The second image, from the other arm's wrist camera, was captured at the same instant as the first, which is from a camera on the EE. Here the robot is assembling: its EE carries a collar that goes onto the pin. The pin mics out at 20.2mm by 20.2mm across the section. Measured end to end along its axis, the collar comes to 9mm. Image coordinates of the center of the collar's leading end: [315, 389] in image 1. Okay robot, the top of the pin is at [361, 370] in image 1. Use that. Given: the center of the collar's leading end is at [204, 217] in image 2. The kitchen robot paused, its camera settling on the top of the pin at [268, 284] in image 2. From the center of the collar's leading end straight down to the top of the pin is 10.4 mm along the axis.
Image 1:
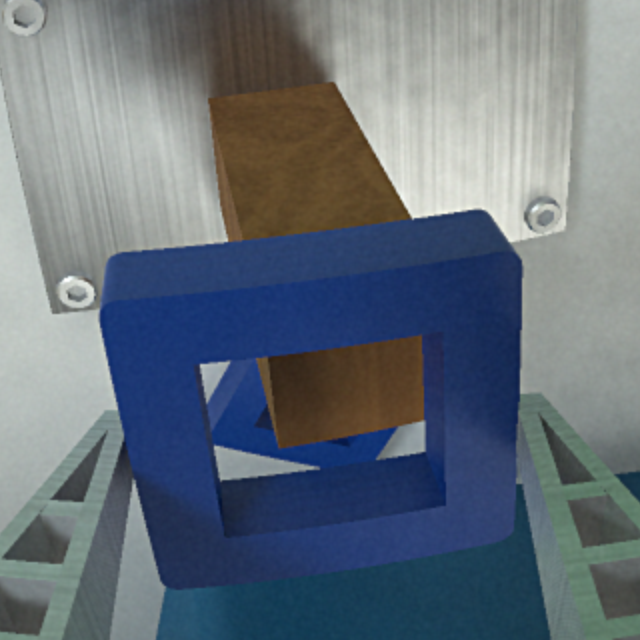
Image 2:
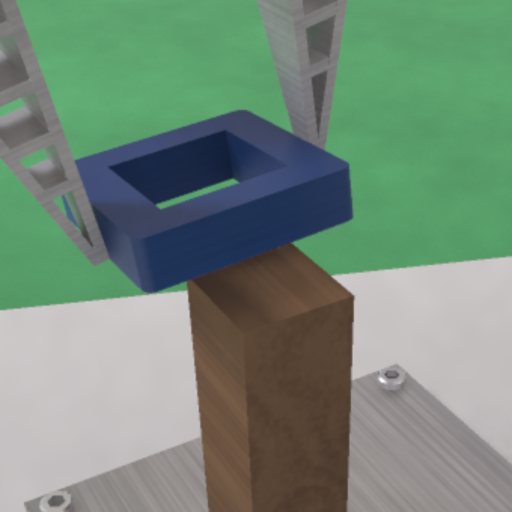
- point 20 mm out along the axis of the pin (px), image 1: [412, 498]
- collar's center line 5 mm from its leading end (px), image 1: [322, 420]
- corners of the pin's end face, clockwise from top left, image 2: [185, 273], [291, 242], [354, 295], [242, 332]
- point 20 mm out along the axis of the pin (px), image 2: [264, 169]
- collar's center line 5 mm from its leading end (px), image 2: [199, 188]
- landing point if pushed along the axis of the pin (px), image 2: [209, 274]
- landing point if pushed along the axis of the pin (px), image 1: [295, 326]
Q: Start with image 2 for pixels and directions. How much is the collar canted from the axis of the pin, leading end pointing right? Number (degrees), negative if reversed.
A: 6
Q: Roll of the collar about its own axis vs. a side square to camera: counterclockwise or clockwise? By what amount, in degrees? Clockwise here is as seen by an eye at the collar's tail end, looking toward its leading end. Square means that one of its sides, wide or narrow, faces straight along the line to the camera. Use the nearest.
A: counterclockwise, 21 degrees
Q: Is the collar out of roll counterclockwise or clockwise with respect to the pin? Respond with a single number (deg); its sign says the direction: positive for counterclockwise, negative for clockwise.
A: 0
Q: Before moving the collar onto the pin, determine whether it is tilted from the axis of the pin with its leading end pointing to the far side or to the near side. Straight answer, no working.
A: near side
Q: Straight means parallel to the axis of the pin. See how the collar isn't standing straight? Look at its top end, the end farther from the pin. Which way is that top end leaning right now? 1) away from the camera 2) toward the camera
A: 1
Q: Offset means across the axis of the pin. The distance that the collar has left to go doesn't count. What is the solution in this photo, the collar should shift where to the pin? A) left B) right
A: B
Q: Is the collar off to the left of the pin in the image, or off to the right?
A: It's off to the left.
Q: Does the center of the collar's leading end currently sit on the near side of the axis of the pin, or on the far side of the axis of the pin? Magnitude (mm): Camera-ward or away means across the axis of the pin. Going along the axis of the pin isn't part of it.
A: far side, 4 mm
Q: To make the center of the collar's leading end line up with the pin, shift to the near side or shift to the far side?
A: near side
